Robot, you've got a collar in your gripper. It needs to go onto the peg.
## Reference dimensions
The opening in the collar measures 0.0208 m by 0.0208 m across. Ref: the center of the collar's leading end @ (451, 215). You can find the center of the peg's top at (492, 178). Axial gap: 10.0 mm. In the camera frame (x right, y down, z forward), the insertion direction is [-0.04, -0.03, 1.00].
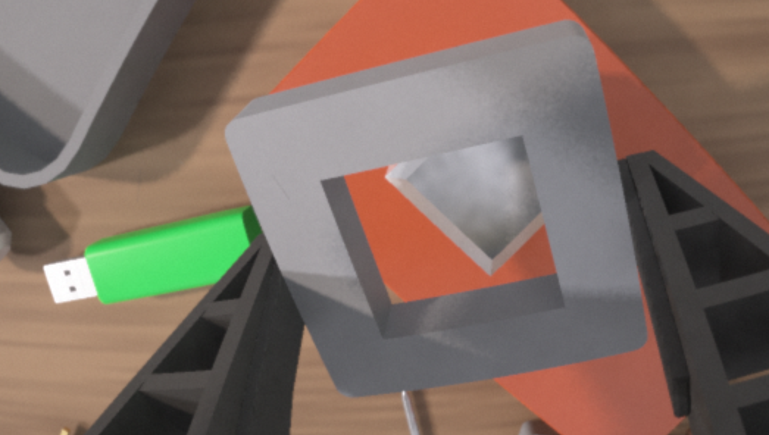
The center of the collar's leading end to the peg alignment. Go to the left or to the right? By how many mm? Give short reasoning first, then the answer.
Leading end at (451, 215), peg at (492, 178)
Gap along the axis ≈ 10.0 mm
Pushed straight on, it lands at (448, 198)
Its miss has a component of 43.8 px to the left
Scale that way ≈ 7.9 px/mm
Offset = 43.8 / 7.9 = 5.5 mm
Final answer: Right, 5.5 mm
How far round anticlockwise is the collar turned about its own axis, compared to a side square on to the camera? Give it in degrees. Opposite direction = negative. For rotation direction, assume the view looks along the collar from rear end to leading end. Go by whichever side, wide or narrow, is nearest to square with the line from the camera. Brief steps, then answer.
Across its leading end, its midline runs from (300, 245) to (616, 179)
Square to the camera, that would run from (289, 189) to (614, 237)
So it's rolled about 23° anticlockwise
Final answer: 23
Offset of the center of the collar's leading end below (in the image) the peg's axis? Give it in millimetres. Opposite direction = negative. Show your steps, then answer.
Leading end at (451, 215), peg at (492, 178)
Gap along the axis ≈ 10.0 mm
Pushed straight on, it lands at (448, 198)
Its miss has a component of 20.5 px toward the bottom of the picture
Scale that way ≈ 7.76 px/mm
Offset = 20.5 / 7.76 = 2.6 mm
Final answer: 2.6
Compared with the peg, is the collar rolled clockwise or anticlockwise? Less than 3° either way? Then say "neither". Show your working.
Across its leading end, its midline runs from (300, 245) to (616, 179)
Matched to the peg, that would run from (345, 305) to (576, 105)
So it's rolled about 30° clockwise
Final answer: Clockwise
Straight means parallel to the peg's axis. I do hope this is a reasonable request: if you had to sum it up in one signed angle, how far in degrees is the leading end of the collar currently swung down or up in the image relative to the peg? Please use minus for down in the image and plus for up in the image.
+17°
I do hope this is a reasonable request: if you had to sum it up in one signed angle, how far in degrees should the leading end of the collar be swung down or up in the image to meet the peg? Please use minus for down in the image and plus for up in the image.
-17°
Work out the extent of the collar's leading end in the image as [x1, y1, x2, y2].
[243, 15, 640, 362]
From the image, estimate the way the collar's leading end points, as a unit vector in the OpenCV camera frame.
[0.07, -0.31, 0.95]
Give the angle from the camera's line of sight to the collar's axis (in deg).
29°
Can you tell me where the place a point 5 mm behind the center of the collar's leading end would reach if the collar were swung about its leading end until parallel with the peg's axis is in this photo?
(453, 225)
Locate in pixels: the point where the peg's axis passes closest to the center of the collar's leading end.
(501, 192)
